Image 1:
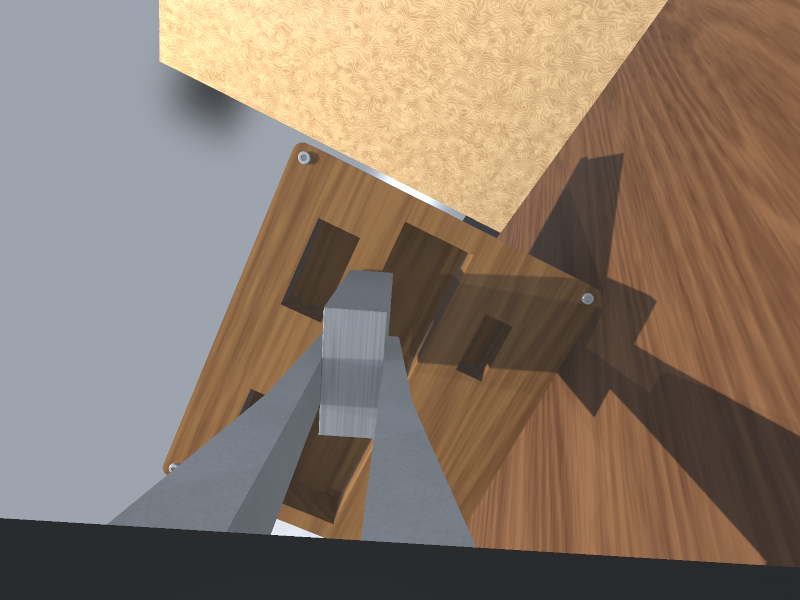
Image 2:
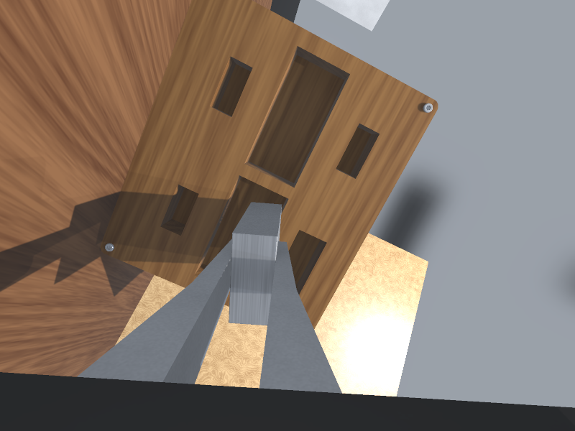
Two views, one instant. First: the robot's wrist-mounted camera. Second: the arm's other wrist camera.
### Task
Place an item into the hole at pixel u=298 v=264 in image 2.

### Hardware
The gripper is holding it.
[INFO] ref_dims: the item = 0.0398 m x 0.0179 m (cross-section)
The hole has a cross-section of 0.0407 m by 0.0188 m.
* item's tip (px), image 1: [368, 316]
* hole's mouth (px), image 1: [319, 271]
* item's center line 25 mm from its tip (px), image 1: [363, 334]
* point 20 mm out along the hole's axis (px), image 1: [310, 280]
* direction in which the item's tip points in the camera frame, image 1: [-0.01, -0.23, 0.97]
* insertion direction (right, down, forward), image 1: [-0.01, -0.23, 0.97]
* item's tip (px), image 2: [264, 235]
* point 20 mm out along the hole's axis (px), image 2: [299, 278]
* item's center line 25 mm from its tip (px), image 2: [260, 249]
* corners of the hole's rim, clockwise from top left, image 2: [299, 229], [327, 242], [297, 297], [270, 285]
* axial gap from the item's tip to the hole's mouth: 1.8 mm
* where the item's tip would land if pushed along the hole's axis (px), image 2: [264, 234]
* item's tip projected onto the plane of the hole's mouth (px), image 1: [369, 315]
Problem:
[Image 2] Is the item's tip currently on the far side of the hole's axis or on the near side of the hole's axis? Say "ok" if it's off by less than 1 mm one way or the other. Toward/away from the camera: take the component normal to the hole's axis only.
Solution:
near side
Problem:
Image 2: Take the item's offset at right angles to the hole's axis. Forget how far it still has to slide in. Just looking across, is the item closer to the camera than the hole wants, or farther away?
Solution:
closer
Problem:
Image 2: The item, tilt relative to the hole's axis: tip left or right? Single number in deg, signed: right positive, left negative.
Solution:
0.0
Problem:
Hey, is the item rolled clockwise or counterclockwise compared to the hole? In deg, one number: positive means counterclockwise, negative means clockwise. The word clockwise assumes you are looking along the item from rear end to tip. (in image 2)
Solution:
21.3
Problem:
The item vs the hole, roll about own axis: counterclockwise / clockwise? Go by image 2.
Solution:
counterclockwise
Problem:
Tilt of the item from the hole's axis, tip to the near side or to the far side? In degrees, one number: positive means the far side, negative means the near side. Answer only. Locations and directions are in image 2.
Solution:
0.0
